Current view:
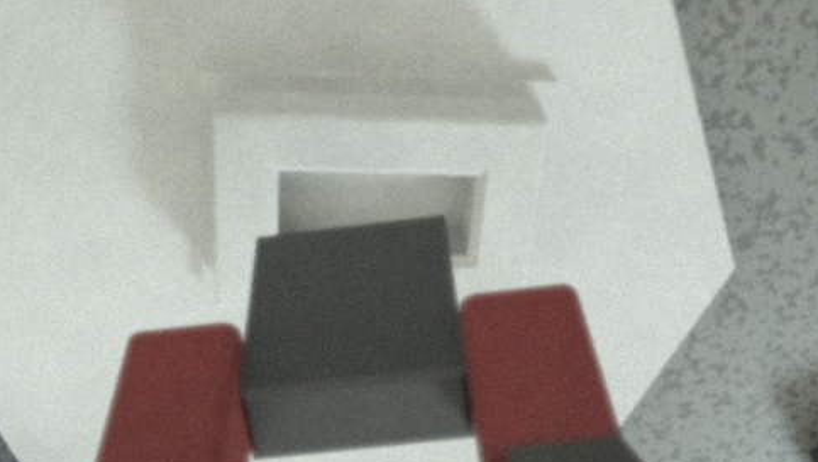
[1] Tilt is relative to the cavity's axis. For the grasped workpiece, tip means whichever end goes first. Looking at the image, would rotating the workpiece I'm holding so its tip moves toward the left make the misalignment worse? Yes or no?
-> No
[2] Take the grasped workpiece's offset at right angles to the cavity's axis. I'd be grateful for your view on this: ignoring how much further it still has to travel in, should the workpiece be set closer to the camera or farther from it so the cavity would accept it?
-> farther
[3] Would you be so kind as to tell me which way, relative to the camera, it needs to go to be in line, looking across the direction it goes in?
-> Away from the camera
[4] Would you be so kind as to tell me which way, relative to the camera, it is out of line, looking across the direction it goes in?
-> Toward the camera
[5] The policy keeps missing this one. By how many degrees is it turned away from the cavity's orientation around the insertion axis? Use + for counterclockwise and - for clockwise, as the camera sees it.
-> 10.3°
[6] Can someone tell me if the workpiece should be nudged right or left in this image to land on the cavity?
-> It should be nudged right.
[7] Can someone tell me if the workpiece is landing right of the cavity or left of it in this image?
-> It's landing left of it.
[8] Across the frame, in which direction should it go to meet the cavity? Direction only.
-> right
